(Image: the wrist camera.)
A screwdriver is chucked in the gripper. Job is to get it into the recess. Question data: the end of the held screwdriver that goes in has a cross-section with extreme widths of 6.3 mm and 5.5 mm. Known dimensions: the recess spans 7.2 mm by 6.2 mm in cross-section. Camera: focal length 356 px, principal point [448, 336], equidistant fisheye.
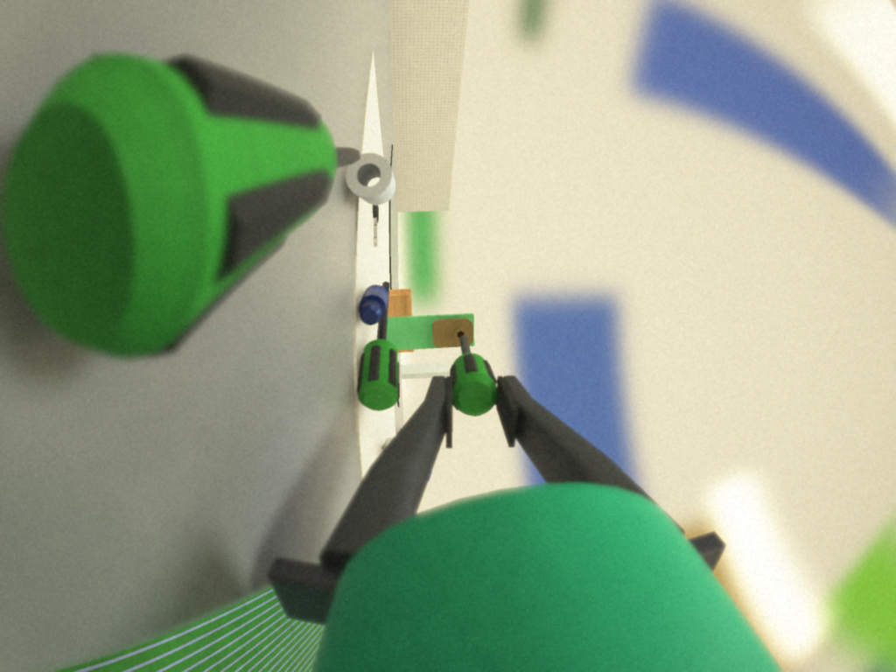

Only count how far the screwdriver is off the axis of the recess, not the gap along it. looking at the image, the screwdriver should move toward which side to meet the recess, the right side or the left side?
the right side
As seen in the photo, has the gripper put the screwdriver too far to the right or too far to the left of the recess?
It has put it too far to the left.
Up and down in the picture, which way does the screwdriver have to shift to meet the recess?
Down
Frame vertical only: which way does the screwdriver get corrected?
Toward the bottom
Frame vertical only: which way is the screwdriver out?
Toward the top
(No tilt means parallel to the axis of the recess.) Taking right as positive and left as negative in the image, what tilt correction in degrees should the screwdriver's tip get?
-6°
